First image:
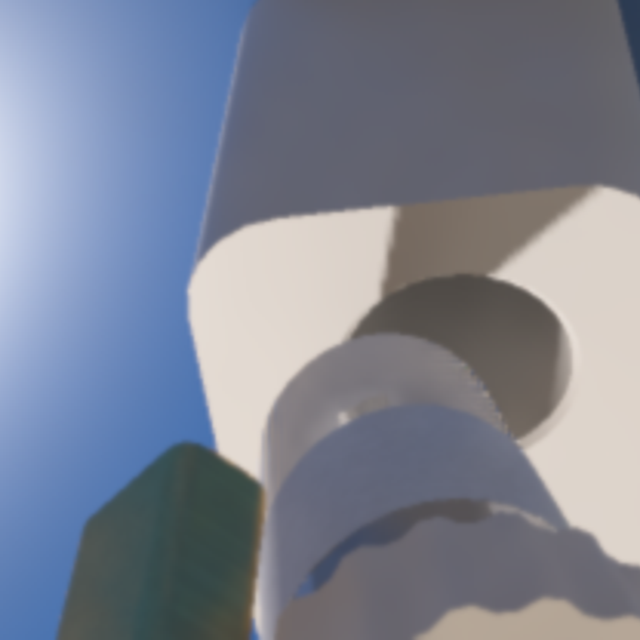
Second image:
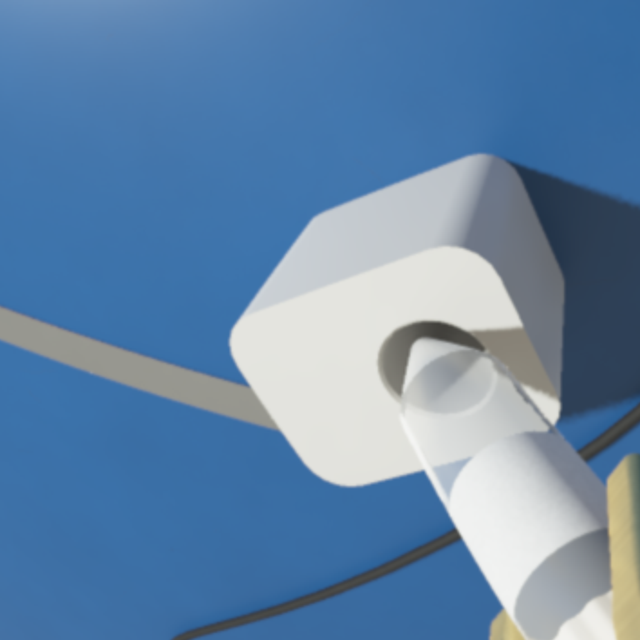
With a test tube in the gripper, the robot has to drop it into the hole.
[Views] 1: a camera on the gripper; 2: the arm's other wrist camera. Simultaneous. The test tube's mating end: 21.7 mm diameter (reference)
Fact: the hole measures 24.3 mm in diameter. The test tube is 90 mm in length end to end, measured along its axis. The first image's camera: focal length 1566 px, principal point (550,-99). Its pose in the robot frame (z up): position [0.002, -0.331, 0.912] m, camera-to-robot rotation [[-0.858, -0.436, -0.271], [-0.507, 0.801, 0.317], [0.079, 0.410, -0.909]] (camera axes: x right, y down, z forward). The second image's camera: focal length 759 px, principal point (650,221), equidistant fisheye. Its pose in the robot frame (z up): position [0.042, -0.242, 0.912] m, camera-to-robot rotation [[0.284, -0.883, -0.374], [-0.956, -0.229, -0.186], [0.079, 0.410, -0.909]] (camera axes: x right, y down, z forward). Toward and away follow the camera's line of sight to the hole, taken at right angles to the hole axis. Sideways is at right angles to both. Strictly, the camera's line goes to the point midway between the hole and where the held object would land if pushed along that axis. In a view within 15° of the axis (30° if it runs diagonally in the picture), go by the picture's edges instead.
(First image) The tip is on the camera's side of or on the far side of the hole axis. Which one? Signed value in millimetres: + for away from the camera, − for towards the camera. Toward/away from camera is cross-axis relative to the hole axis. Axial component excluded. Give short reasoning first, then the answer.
The first image: tip at (365,402), hole at (458,373)
The second image: tip at (424,349), hole at (436,371)
Let g be the gap along the axis, d the offset away from the first image's camera, and s the offset to the right in the first image
s ≈ -9.5 mm
In the first image it looks 2.3 mm out along the axis: 0.66 g + 0.75 d + 0.03 s = 2.3
In the second image it looks -3.5 mm across the axis (right is positive): -0.84 d + 0.54 s = -3.5
Solving: g = 6.1 mm, d = -1.9 mm
Answer: -1.9
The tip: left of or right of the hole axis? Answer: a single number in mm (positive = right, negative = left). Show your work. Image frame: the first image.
Tip at (365,402), hole at (458,373)
Gap along the axis ≈ 6.2 mm
Pushed straight in, it lands at (367,361)
Its miss has a component of 91.4 px left
Scale that way ≈ 9.59 px/mm
Offset = 91.4 / 9.59 = 9.5 mm
Answer: -9.5
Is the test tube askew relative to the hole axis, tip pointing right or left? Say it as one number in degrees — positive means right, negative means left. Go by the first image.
-6
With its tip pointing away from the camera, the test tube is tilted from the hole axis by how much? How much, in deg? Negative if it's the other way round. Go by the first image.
28
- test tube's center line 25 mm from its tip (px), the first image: (387,476)
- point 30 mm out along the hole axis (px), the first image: (467,607)
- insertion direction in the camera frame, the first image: [-0.08, -0.41, 0.91]
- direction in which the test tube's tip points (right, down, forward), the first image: [-0.19, 0.06, 0.98]
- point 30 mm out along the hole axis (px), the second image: (411,467)
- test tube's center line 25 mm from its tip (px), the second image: (469,419)
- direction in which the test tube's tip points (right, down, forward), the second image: [-0.54, -0.35, 0.76]
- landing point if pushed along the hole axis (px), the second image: (429,332)
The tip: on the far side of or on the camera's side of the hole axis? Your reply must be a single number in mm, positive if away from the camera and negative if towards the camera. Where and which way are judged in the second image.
-9.0
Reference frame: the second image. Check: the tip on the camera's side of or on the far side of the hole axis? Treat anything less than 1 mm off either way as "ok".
camera's side
